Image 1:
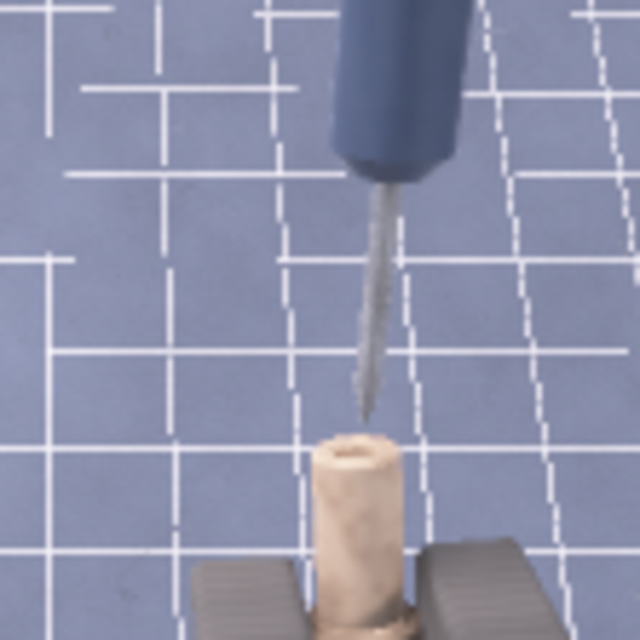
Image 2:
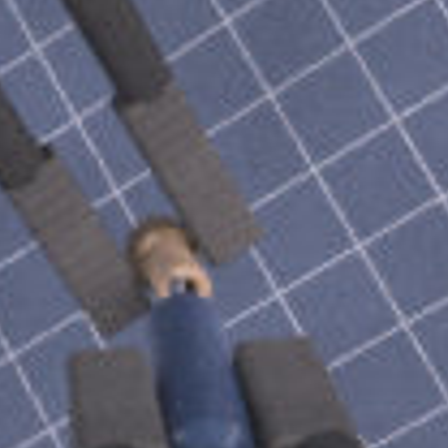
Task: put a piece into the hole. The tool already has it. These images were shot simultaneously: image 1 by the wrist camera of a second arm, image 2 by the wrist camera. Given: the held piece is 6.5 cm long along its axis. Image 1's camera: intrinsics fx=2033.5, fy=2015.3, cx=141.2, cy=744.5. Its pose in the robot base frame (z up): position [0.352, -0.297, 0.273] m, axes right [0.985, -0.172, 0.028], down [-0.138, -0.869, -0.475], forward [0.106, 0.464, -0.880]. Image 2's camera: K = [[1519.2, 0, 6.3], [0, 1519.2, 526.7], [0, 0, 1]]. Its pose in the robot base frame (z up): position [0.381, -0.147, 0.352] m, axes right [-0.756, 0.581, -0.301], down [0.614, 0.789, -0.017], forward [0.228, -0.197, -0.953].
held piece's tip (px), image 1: (364, 423)
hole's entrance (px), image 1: (356, 448)
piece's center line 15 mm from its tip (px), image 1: (382, 238)
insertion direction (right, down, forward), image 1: [0.07, 0.88, 0.46]
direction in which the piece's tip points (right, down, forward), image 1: [-0.04, 0.86, 0.50]
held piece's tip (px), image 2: (173, 275)
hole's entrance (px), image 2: (185, 291)
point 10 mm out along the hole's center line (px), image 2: (199, 313)
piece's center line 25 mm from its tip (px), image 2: (185, 336)
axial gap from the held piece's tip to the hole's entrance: 4 mm
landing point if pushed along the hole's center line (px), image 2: (169, 268)
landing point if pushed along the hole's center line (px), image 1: (365, 466)

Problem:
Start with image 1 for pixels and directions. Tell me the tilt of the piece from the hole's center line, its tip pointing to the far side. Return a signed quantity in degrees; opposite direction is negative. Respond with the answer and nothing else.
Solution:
2

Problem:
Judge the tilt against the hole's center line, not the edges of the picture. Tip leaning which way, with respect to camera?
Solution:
Away from the camera.

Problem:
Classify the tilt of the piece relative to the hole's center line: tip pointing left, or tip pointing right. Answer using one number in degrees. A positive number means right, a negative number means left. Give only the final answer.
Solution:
-7

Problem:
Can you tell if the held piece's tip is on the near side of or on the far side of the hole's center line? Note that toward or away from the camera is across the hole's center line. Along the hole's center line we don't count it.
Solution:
near side

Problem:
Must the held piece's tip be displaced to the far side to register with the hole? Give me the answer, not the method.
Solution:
yes
